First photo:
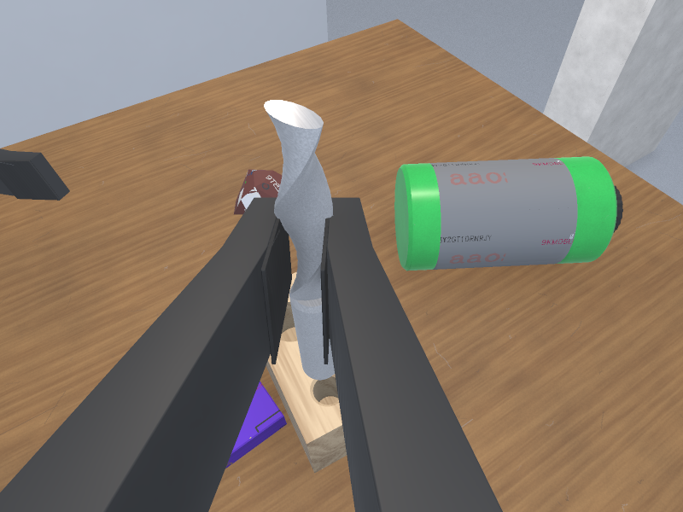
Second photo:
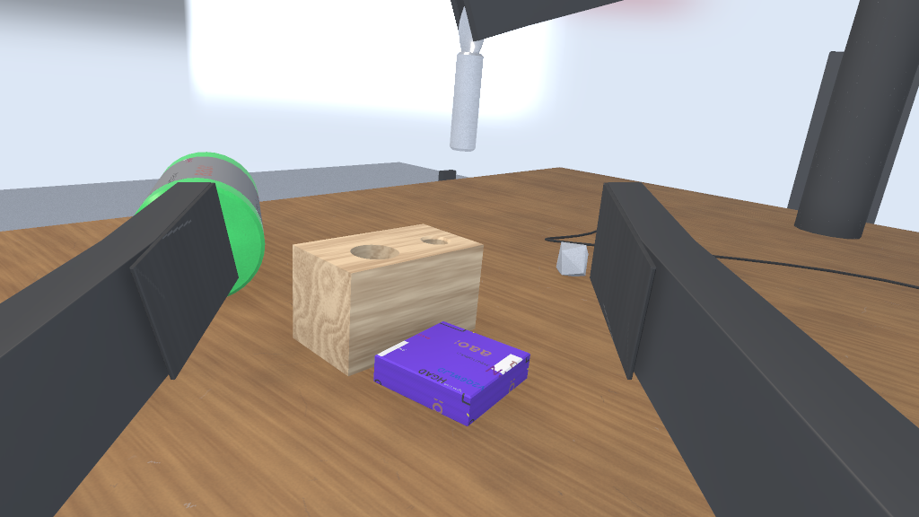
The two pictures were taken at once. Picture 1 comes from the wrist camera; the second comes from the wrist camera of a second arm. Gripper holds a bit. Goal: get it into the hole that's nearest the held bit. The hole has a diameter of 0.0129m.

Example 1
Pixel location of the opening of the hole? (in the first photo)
(327, 389)
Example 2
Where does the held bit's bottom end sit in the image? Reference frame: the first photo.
(320, 364)
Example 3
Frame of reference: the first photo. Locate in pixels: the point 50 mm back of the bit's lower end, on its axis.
(311, 277)
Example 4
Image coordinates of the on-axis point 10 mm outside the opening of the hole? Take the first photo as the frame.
(326, 379)
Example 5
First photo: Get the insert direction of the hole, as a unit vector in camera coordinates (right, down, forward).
[0.01, 0.61, 0.79]
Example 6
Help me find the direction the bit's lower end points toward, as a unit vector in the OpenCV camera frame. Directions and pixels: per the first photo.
[0.00, 0.61, 0.79]
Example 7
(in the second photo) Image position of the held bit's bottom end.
(462, 150)
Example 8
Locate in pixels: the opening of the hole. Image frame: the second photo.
(435, 240)
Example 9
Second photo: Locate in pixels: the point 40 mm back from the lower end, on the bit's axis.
(469, 62)
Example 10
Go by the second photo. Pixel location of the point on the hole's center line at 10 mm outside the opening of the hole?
(437, 220)
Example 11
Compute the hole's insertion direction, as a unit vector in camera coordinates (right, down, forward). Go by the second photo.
[-0.09, 0.95, 0.30]
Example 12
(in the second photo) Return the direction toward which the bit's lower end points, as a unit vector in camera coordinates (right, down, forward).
[-0.08, 0.95, 0.29]
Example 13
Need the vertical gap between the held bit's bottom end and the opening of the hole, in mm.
45 mm
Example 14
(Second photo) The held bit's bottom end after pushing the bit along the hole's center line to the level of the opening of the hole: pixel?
(454, 240)
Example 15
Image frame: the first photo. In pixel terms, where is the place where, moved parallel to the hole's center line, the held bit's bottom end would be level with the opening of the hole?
(327, 411)
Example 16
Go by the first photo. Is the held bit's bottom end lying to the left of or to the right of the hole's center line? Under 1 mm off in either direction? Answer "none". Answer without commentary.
left
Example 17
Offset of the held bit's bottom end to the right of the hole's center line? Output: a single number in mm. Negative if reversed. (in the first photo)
-2
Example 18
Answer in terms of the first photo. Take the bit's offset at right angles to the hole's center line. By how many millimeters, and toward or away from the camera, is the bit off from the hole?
10 mm toward the camera.
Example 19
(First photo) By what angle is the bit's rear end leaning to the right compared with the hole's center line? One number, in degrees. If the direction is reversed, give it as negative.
1
